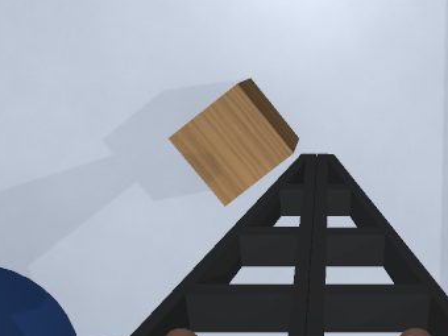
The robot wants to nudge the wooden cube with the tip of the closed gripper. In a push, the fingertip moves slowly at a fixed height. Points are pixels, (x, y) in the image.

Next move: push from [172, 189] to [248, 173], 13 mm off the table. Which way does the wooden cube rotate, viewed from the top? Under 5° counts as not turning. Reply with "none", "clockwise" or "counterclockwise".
counterclockwise

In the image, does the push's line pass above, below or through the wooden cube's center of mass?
Below it

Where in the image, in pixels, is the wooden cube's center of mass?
[238, 138]

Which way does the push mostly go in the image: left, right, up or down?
right
